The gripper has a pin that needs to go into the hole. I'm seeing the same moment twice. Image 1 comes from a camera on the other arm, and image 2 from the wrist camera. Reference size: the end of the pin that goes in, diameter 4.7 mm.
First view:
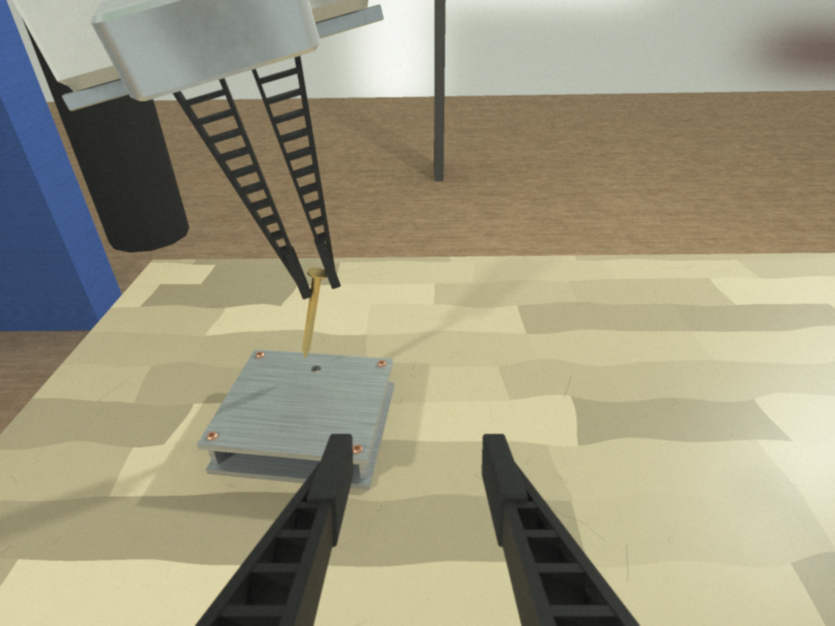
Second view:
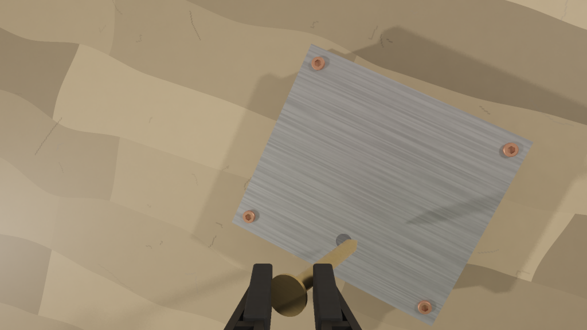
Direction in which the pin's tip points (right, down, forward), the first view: [-0.23, 0.85, 0.48]
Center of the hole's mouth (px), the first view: (316, 368)
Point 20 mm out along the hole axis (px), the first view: (311, 341)
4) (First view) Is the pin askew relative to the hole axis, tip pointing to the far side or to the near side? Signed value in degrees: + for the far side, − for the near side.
-1
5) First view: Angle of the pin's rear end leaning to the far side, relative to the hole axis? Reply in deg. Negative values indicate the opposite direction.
1
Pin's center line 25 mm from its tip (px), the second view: (330, 261)
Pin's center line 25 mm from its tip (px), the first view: (310, 320)
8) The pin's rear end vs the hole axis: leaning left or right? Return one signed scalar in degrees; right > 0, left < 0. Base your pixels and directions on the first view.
15
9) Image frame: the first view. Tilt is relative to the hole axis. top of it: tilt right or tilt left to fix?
left
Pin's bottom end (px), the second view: (356, 241)
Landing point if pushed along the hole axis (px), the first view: (307, 374)
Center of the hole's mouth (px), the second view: (343, 241)
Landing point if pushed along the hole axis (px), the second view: (358, 232)
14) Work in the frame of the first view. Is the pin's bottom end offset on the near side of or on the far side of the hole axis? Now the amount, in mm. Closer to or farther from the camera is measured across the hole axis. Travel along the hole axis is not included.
4 mm to the near side
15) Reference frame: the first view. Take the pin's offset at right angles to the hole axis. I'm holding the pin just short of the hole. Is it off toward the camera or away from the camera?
It's off toward the camera.
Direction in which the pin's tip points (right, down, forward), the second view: [0.44, -0.08, 0.89]
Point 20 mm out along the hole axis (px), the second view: (338, 257)
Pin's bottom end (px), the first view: (304, 358)
